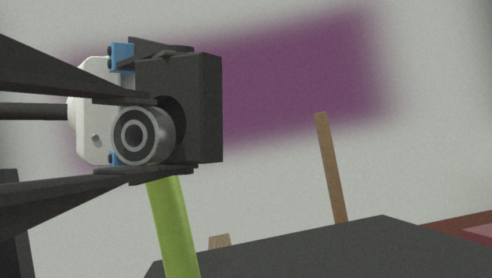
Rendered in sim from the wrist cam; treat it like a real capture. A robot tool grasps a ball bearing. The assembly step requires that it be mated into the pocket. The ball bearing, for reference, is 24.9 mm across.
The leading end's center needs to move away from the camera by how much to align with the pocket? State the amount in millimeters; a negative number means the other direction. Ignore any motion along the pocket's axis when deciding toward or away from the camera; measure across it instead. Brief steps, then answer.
Leading end at (151, 135), pocket at (163, 124)
Gap along the axis ≈ 5.8 mm
Pushed straight in, it lands at (160, 135)
Its miss has a component of 2.2 px away from the camera
Scale that way ≈ 1.75 px/mm
Offset = 2.2 / 1.75 = 1.3 mm
=> -1.3

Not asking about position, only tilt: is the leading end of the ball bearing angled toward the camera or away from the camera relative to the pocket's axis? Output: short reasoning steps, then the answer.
If it were straight, the ball bearing would be seen about 42° from end-on
It's seen about 37° from end-on
Its rear end leans 42 - 37 = 5° toward the camera, so its leading end points away from the camera
=> away

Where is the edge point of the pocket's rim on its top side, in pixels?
(163, 95)

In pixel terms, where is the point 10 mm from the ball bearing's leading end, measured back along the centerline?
(136, 135)

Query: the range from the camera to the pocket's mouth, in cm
19.7 cm

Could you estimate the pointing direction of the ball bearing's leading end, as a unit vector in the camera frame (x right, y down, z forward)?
[0.42, -0.02, 0.91]

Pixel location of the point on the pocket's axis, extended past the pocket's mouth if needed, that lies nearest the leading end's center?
(154, 124)

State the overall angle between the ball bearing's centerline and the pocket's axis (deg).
5°
